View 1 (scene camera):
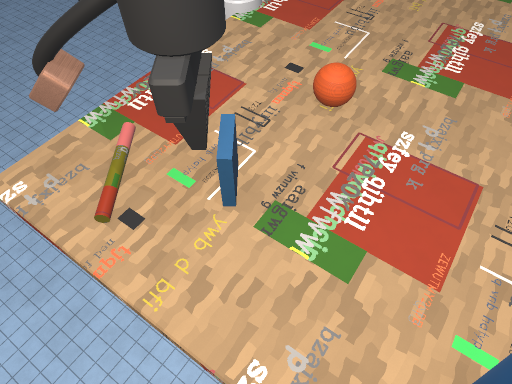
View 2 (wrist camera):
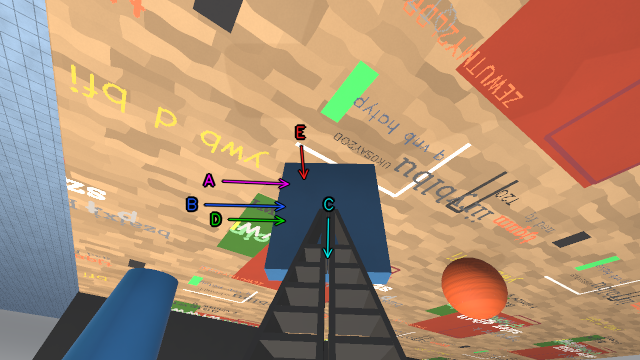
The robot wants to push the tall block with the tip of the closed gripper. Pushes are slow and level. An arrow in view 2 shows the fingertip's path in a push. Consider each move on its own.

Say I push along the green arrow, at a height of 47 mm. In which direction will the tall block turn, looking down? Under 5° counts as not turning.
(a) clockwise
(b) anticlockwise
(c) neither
c

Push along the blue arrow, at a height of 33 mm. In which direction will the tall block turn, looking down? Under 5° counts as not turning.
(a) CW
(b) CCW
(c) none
c

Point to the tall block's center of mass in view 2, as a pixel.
(328, 214)

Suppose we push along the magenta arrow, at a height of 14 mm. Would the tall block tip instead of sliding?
No.
